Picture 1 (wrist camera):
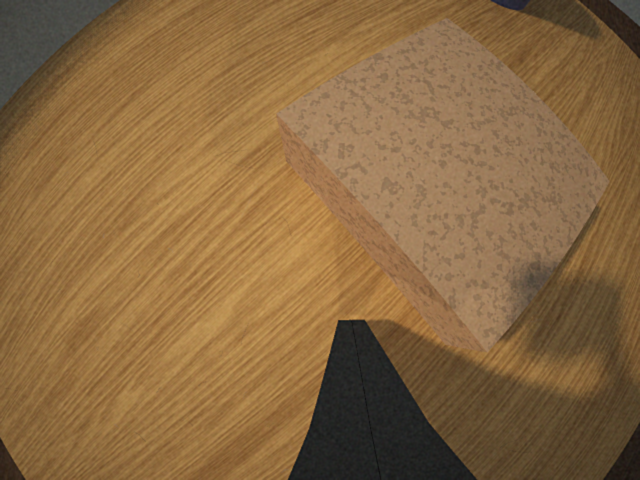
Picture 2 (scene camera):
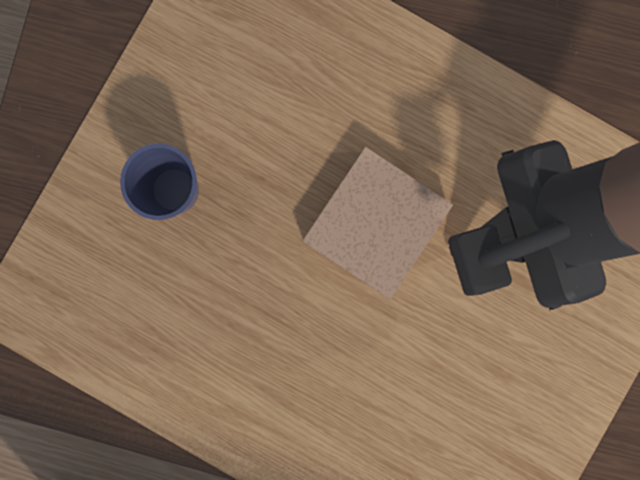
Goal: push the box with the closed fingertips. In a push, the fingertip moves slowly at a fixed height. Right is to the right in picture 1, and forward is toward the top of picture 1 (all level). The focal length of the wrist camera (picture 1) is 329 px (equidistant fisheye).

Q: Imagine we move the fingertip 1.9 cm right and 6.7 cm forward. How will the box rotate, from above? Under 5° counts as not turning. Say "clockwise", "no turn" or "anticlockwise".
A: clockwise

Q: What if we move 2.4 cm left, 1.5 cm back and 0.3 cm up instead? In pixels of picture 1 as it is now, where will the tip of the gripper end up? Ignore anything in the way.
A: (280, 374)

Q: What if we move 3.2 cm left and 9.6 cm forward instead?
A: (269, 97)
